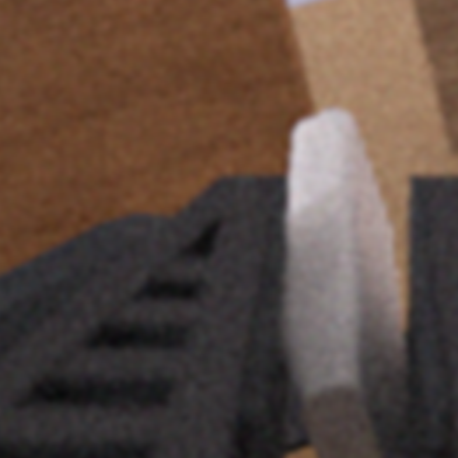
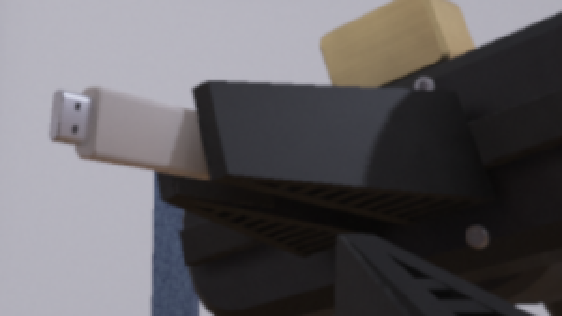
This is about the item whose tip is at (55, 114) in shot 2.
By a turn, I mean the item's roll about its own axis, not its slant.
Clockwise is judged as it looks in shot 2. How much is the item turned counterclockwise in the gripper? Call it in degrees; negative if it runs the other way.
-19

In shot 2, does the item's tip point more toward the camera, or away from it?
toward

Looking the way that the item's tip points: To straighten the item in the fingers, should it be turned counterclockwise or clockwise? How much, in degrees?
19° clockwise
